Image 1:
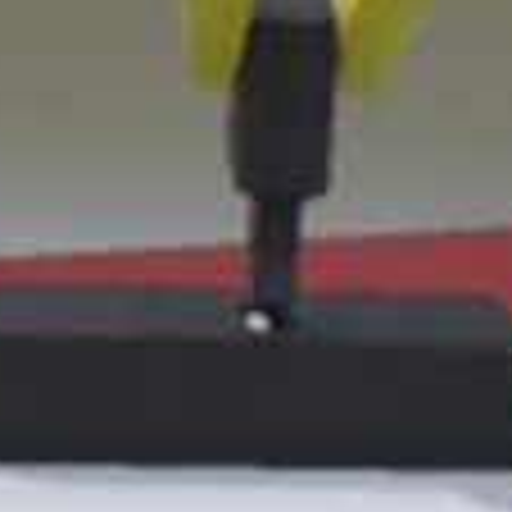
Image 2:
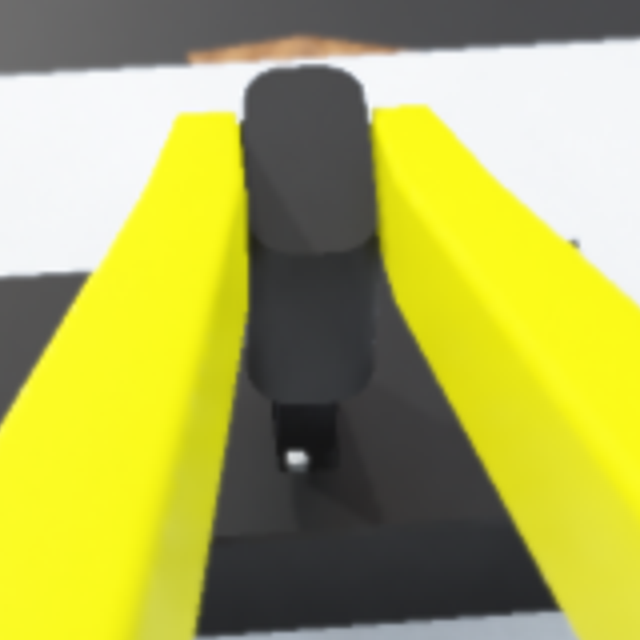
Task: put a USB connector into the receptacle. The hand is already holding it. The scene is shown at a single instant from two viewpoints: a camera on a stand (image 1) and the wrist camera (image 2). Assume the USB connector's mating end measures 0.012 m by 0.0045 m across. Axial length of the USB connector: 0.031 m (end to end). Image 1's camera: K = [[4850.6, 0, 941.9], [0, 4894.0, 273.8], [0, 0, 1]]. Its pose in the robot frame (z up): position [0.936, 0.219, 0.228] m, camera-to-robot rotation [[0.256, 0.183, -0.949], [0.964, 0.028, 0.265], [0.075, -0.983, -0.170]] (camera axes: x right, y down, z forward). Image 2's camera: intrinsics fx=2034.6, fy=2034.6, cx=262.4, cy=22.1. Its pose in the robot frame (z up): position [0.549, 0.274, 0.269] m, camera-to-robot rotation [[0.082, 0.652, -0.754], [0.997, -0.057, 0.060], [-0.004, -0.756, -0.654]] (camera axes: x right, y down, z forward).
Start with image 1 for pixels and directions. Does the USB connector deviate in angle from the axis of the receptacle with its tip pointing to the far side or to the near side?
far side

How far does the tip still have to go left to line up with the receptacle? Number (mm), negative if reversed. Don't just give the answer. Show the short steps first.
Tip at (270, 289), receptacle at (268, 316)
Gap along the axis ≈ 2.9 mm
Pushed straight in, it lands at (268, 317)
Its miss has a component of 0.4 px right
Scale that way ≈ 9.75 px/mm
Offset = 0.4 / 9.75 = 0.0 mm
So: 0.0
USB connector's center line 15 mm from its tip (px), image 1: (278, 148)
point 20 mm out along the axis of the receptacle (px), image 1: (278, 124)
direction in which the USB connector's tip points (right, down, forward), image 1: [-0.10, 0.96, 0.27]
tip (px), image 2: (303, 389)
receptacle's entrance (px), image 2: (302, 409)
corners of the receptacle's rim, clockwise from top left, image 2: (265, 353), (325, 349), (341, 469), (278, 473)
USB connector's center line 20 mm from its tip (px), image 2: (306, 244)
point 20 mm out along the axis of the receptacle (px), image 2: (305, 245)
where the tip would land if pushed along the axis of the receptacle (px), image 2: (303, 411)
